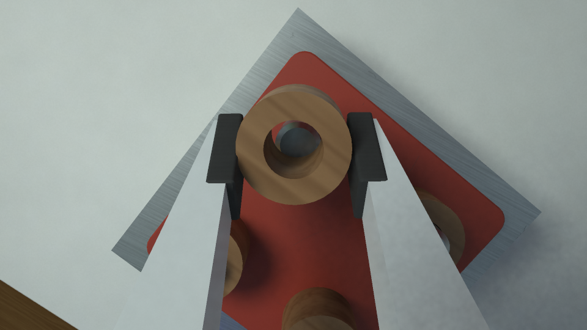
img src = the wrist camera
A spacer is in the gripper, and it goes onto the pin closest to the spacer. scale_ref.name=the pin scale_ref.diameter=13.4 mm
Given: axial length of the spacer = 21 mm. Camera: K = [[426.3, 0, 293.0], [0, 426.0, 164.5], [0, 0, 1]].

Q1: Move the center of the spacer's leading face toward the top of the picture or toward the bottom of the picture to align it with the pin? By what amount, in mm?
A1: down, 3.8 mm

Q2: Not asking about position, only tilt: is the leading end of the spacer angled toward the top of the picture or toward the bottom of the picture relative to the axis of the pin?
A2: up
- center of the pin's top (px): [298, 145]
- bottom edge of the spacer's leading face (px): [296, 179]
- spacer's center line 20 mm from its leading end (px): [293, 149]
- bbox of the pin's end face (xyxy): [279, 127, 316, 163]
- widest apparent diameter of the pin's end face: 36 px
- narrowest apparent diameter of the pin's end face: 36 px
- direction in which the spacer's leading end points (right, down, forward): [0.04, -0.26, 0.96]
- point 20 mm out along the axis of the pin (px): [297, 155]

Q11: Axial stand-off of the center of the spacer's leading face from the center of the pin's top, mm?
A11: Unclear when looking along the axis: roughly 0 to 9 mm. A side view would settle it.
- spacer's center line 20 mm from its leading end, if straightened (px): [296, 140]
